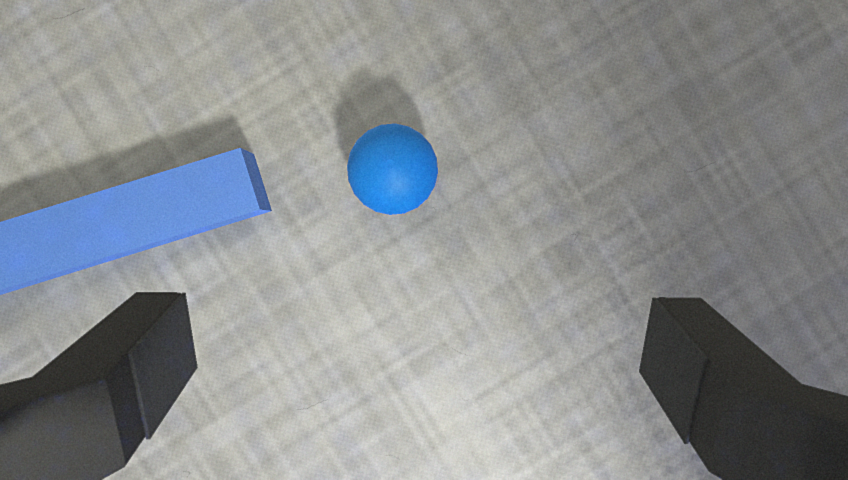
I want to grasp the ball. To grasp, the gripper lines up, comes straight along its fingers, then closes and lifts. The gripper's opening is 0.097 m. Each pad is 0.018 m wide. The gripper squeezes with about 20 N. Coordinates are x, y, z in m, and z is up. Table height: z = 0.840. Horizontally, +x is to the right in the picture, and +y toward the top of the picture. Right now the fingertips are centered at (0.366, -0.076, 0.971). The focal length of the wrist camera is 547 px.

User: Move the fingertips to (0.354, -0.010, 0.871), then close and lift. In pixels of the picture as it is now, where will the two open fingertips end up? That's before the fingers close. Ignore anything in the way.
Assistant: (266, 117) and (513, 120)

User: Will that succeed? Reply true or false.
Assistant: false

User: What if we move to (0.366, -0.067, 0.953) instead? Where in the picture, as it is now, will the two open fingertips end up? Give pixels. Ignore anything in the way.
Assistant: (222, 281) and (615, 285)

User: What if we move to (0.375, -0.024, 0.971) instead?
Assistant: (234, 86) and (690, 92)

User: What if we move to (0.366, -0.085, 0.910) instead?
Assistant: (270, 325) and (568, 328)

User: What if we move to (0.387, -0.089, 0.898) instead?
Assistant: (341, 330) and (619, 333)

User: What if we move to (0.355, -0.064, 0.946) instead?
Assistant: (189, 266) and (563, 270)

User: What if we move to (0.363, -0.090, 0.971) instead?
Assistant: (181, 396) and (633, 400)

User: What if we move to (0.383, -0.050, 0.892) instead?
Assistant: (332, 217) and (603, 220)

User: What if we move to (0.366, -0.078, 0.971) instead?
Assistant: (192, 341) and (644, 345)
